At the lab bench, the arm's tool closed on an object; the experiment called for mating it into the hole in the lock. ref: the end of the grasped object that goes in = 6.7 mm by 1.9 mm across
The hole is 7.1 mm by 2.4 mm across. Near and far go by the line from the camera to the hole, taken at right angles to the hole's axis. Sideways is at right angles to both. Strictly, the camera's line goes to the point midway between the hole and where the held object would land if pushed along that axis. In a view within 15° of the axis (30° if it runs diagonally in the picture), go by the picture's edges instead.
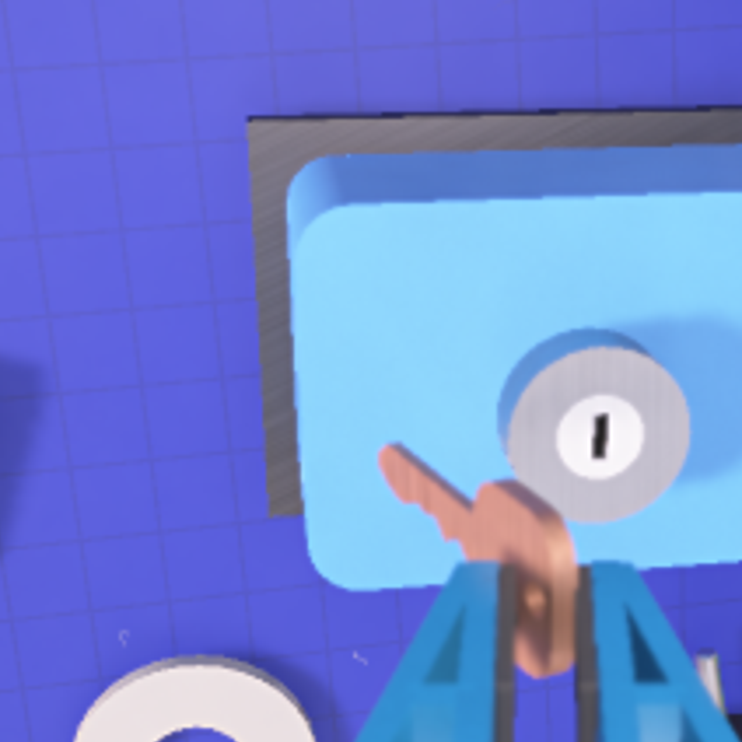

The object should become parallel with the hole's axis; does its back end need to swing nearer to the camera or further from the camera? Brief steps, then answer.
Leading end at [384, 458]
30 mm back along its center line: [482, 541]
If it were straight, that would be at [407, 548]
The difference has a component of 30.2 px further from the camera
At about 7.91 px/mm, that's 30.2 / 7.91 = 3.8 mm
Its back end leans asin(3.8 / 30) = 7° that way, so its leading end points nearer to the camera
Final answer: nearer

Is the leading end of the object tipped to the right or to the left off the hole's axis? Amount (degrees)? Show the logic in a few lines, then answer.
Leading end at [384, 458]
30 mm back along its center line: [482, 541]
If it were straight, that would be at [407, 548]
The difference has a component of 69.6 px to the right
At about 8.68 px/mm, that's 69.6 / 8.68 = 8.0 mm
Its back end leans asin(8.0 / 30) = 15° that way, so its leading end points to the left
Final answer: left, 15°

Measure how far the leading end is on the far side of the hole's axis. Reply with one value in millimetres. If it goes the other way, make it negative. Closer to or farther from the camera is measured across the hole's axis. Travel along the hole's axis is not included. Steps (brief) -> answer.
Leading end at [384, 458], hole at [600, 437]
Gap along the axis ≈ 11.0 mm
Pushed straight in, it lands at [378, 431]
Its miss has a component of 98.7 px nearer to the camera
Scale that way ≈ 6.52 px/mm
Offset = 98.7 / 6.52 = 15.1 mm
Final answer: -15.1

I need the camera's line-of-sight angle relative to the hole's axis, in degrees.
23°

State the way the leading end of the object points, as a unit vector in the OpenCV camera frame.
[-0.46, -0.26, 0.85]
